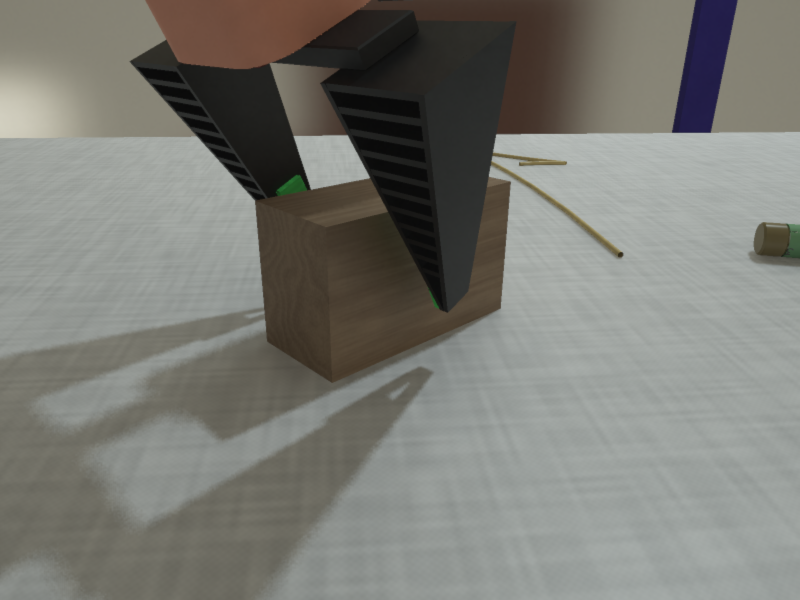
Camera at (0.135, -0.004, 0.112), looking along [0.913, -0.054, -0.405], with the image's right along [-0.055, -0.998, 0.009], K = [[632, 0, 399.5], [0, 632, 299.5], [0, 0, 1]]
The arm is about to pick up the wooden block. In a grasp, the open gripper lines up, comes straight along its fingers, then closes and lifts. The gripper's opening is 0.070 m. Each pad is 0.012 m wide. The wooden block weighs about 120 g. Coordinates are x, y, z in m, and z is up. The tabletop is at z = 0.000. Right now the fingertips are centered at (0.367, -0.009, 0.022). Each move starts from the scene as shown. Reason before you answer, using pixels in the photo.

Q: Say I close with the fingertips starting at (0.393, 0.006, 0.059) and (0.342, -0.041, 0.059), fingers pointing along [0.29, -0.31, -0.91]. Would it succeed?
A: Open fingertips: (339, 163) and (475, 195)
Their height above the table: 0.059 m
Way in: clear.
Between the pads: nothing. They close 0.002 m short of it.
Answer: No.

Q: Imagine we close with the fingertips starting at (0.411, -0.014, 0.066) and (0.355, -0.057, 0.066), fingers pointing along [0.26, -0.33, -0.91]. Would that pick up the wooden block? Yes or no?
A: Open fingertips: (386, 137) and (513, 164)
Their height above the table: 0.066 m
Way in: clear.
Between the pads: nothing. They close 0.010 m short of it.
Answer: No
